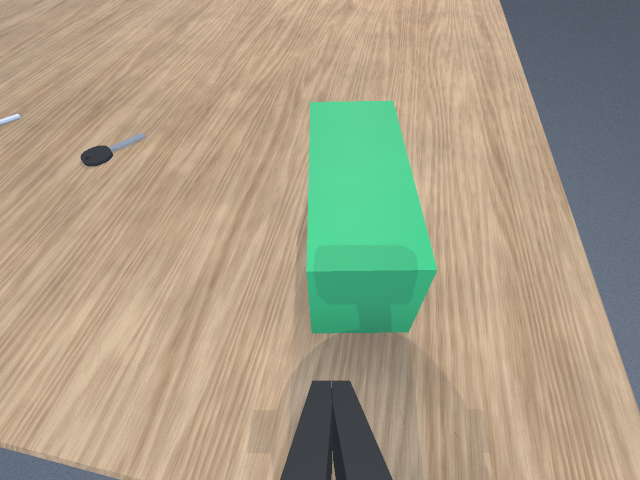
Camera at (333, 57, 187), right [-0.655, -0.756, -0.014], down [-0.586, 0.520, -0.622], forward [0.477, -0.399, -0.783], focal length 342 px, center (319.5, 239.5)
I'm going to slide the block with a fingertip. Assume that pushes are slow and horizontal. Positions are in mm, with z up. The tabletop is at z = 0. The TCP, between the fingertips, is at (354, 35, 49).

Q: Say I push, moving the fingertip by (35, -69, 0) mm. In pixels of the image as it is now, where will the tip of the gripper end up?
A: (386, 249)

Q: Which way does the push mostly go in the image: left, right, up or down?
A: up

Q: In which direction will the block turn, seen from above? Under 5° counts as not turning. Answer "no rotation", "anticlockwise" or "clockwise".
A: anticlockwise
